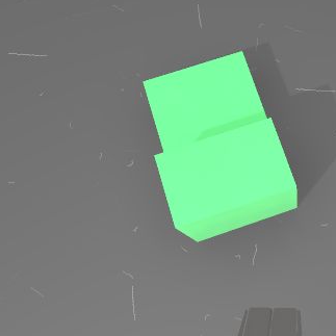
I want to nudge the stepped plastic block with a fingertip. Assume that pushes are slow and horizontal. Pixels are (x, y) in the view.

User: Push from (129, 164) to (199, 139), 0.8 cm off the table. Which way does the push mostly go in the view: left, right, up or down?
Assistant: right

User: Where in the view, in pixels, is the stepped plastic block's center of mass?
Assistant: (222, 155)

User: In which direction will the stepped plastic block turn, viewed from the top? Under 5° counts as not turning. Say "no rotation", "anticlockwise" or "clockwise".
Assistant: clockwise
